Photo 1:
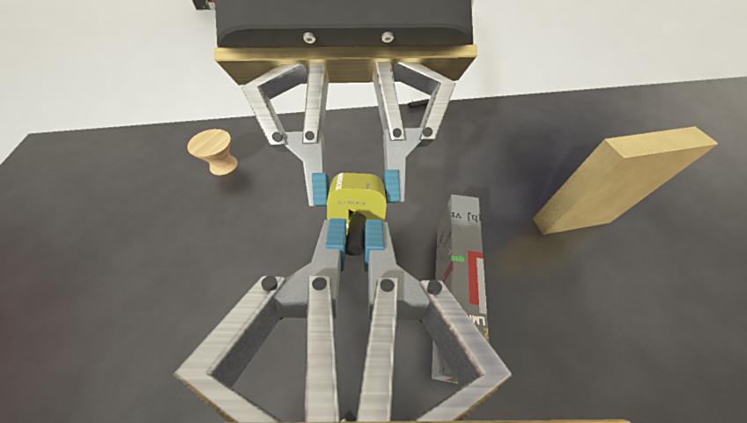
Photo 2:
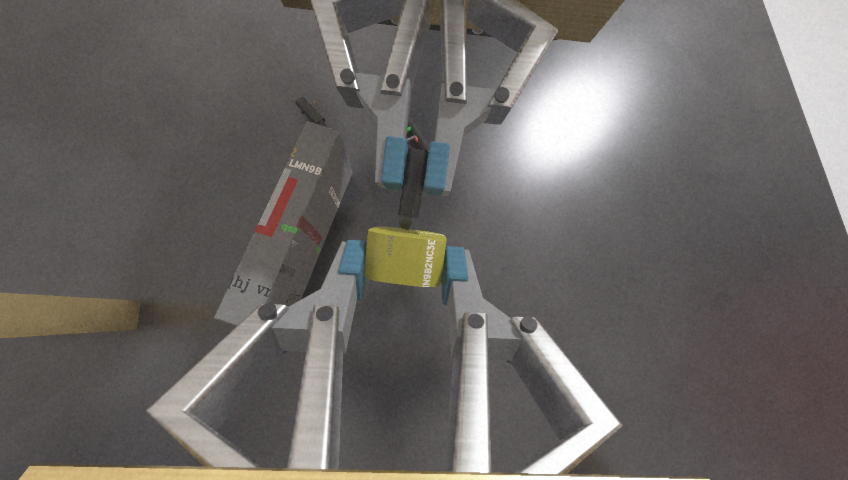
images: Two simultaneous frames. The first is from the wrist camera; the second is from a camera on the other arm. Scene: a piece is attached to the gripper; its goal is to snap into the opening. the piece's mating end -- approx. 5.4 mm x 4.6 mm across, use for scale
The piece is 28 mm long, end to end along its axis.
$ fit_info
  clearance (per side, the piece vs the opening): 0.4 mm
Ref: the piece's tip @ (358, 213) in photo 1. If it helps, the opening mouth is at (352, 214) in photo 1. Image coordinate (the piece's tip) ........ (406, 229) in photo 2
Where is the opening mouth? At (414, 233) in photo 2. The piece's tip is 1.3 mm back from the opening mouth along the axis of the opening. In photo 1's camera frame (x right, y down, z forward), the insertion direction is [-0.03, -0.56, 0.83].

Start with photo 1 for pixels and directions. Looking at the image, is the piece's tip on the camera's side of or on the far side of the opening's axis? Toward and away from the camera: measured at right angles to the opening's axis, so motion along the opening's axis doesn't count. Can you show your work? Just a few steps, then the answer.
Photo 1: leading end at (358, 213), opening at (352, 214)
Photo 2: leading end at (406, 229), opening at (414, 233)
Let g be the gap along the axis, d the offset away from photo 1's camera, and s the offset to the right in photo 1
s ≈ 3.0 mm
In photo 1 it looks -0.7 mm out along the axis: 0.57 g + 0.82 d - 0.02 s = -0.7
In photo 2 it looks 1.1 mm out along the axis: 0.99 g + 0.1 d + 0.01 s = 1.1
Solving: g = 1.2 mm, d = -1.6 mm
Answer: camera's side
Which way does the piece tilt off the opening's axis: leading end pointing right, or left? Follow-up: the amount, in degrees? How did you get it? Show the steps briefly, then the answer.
Leading end at (358, 213)
20 mm back along its center line: (355, 238)
If it were straight, that would be at (357, 241)
The difference has a component of 2.4 px left
At about 2.47 px/mm, that's 2.4 / 2.47 = 1.0 mm
Its rear end leans asin(1.0 / 20) = 3° that way, so its leading end points right
Answer: right, 3°
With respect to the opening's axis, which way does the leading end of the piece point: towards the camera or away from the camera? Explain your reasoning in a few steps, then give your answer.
If it were straight, the piece would be seen about 34° from end-on
It's seen about 30° from end-on
Its rear end leans 34 - 30 = 4° towards the camera, so its leading end points away from the camera
Answer: away
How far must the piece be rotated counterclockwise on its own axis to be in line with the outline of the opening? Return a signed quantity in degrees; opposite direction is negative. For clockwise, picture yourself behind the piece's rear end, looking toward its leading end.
-2
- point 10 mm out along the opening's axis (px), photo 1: (351, 227)
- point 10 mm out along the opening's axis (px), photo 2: (417, 206)
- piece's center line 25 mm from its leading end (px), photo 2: (417, 159)
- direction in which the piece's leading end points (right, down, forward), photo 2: [-0.17, 0.97, 0.20]
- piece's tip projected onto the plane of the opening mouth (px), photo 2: (405, 232)
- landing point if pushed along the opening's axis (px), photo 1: (358, 212)
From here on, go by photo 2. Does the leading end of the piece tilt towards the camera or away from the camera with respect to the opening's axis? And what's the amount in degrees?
away, 5°
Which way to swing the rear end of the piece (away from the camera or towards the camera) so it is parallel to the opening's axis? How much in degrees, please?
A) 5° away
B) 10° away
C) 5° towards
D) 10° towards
A
